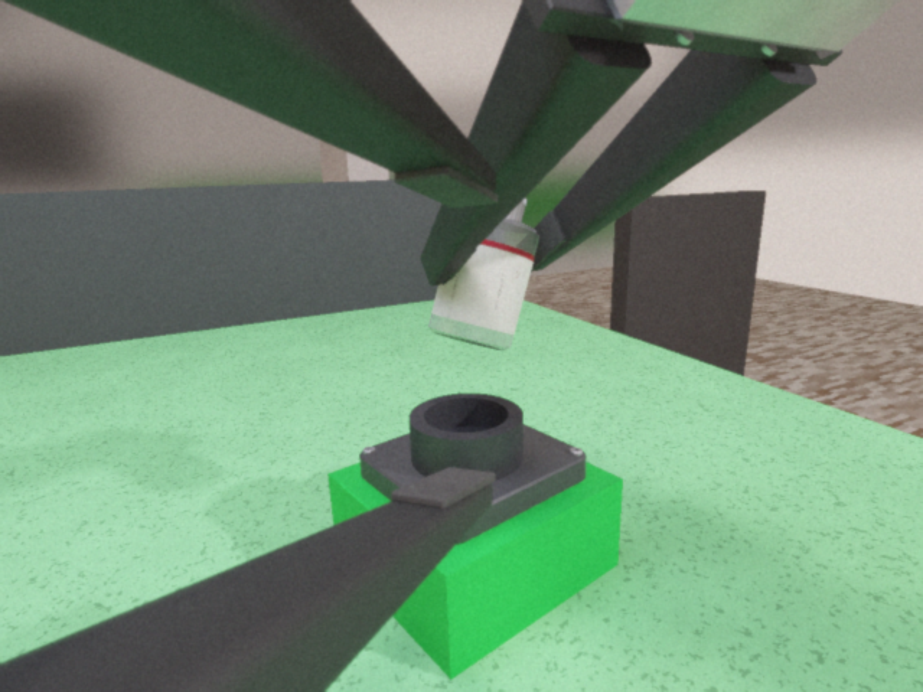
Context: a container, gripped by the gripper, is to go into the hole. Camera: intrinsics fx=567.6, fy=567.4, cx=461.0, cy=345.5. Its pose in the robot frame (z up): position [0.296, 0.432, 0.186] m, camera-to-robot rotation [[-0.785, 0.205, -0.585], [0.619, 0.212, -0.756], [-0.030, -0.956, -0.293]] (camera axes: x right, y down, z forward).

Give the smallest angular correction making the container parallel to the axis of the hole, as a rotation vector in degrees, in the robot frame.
[-1, 21, 0]
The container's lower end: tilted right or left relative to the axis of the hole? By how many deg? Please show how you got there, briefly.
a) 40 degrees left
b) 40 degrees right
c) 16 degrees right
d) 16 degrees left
Lower end at [468, 341]
30 mm back along its center line: [485, 274]
If it were straight, that would be at [466, 273]
The difference has a component of 19.5 px right
At about 2.34 px/mm, that's 19.5 / 2.34 = 8.3 mm
Its rear end leans asin(8.3 / 30) = 16° that way, so its lower end points left
Answer: d
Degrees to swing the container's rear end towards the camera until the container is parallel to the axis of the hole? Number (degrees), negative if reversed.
+14
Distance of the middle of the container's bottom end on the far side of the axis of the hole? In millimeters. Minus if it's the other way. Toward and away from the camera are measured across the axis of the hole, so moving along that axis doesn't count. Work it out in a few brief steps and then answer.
Lower end at [468, 341], hole at [466, 414]
Gap along the axis ≈ 34.3 mm
Pushed straight in, it lands at [470, 413]
Its miss has a component of 0.2 px farther from the camera
Scale that way ≈ 0.9 px/mm
Offset = 0.2 / 0.9 = 0.2 mm
Answer: +0.2
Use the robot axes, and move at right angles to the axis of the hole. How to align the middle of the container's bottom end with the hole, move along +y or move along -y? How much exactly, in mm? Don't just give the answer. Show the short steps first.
Move right ≈ -1.9 mm, along [-0.79, 0.62, 0.00]
Move farther from the camera ≈ -0.2 mm, along [-0.62, -0.79, 0.00]
y: -1.9 × 0.62 + -0.2 × -0.79 = -1.0 mm
Answer: 1.0 mm -y
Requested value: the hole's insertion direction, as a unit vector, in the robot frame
[0.00, 0.00, -1.00]
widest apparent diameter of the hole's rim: 85 px
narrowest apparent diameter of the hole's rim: 35 px
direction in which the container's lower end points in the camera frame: [-0.25, 0.97, 0.06]
